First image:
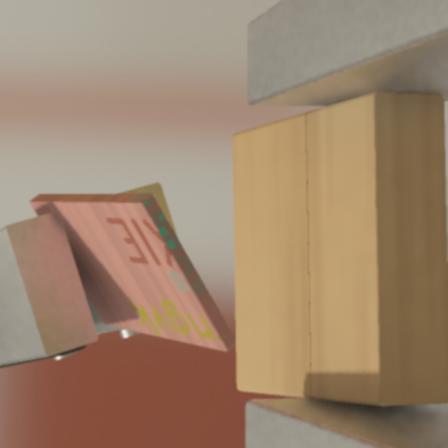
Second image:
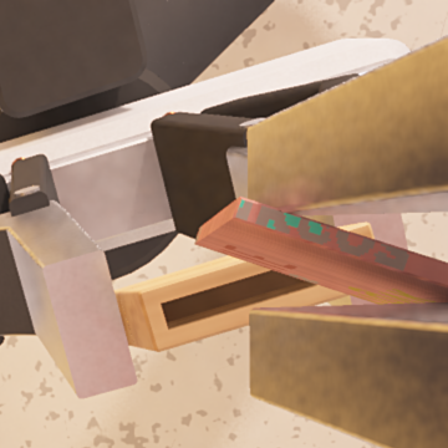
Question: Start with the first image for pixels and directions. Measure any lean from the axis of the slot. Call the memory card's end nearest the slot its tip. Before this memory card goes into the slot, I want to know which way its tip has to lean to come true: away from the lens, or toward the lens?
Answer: Toward the lens
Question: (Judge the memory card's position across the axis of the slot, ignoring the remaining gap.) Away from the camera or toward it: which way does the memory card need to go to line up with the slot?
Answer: away
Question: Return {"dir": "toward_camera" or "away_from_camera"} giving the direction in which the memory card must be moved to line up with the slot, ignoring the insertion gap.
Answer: {"dir": "away_from_camera"}
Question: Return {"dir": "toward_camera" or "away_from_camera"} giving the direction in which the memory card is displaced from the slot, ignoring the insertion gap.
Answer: {"dir": "toward_camera"}
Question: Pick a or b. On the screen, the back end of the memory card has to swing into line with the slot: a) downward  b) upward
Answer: a
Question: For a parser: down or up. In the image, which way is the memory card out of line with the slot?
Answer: down
